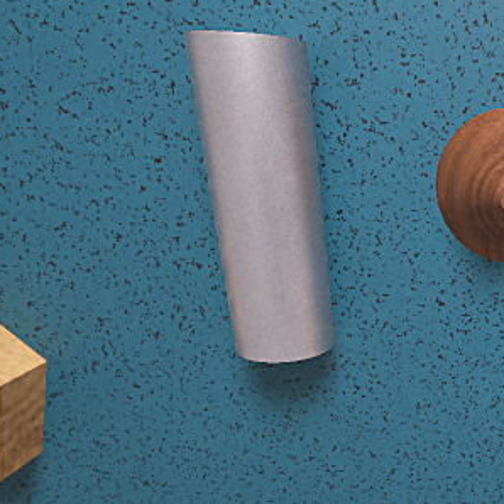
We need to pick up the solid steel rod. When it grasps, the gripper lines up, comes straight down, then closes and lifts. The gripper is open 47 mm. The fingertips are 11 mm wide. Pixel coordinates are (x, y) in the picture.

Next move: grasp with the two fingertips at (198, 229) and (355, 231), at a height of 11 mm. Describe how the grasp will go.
It's held firmly, and lifts cleanly.
